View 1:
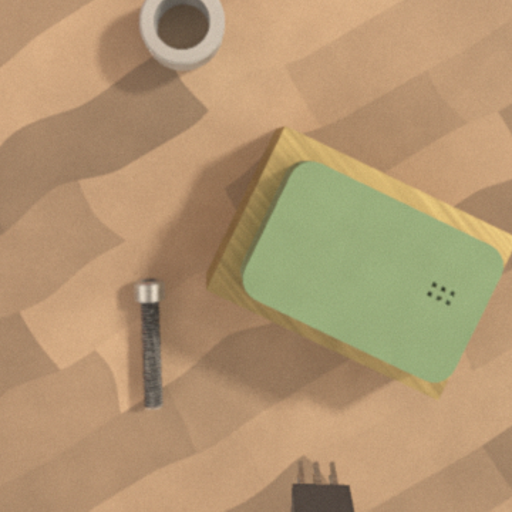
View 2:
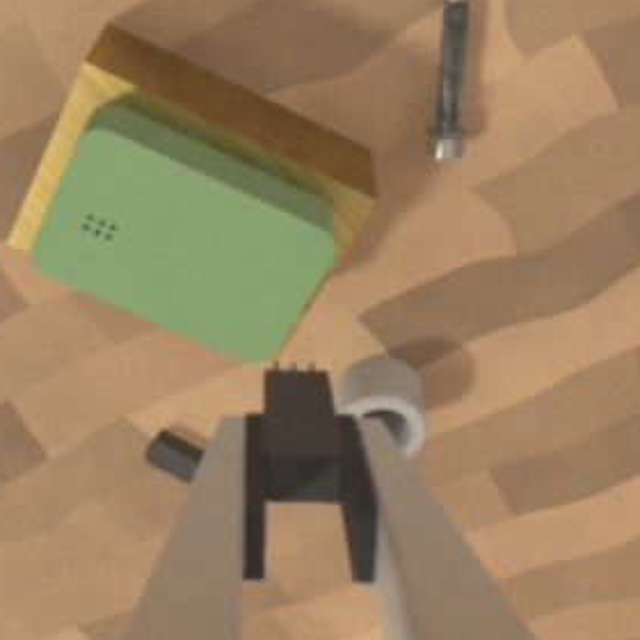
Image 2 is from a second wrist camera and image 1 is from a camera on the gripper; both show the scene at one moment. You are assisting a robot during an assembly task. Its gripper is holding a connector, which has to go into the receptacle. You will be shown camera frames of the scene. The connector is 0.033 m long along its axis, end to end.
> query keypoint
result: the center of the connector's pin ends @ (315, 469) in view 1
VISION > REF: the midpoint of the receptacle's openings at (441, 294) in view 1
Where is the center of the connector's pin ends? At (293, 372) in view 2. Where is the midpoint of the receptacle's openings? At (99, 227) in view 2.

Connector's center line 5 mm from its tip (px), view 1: (318, 491)
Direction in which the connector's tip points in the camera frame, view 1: [0.03, -0.31, 0.95]
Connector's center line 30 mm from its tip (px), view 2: (302, 467)
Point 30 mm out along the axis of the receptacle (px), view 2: (70, 305)
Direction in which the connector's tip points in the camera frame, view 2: [0.01, -0.24, 0.97]
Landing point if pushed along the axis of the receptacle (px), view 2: (298, 168)
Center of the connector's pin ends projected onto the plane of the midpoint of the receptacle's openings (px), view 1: (276, 354)
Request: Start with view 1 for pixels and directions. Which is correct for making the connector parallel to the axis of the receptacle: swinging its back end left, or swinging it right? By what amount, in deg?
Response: Right, 2 deg
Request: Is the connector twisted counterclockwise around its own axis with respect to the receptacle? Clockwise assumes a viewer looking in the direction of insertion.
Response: Yes
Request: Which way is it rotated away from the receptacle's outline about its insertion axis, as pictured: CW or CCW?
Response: CCW
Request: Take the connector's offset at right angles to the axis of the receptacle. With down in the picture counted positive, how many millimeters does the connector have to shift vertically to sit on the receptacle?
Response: -15 mm
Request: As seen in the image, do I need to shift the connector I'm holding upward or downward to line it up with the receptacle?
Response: upward
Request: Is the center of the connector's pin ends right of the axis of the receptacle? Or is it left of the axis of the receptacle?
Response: Left
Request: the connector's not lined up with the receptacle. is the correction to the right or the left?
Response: to the right
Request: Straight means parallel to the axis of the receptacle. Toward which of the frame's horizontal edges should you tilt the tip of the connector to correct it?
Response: Toward the bottom edge
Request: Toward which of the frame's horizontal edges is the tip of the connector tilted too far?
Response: Toward the top edge
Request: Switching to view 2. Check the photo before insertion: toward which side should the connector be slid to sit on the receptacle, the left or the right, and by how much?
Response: The left, 37 mm
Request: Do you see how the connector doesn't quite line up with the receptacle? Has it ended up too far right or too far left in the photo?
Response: It's ended up too far right.
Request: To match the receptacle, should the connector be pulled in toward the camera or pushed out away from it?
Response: Pushed out
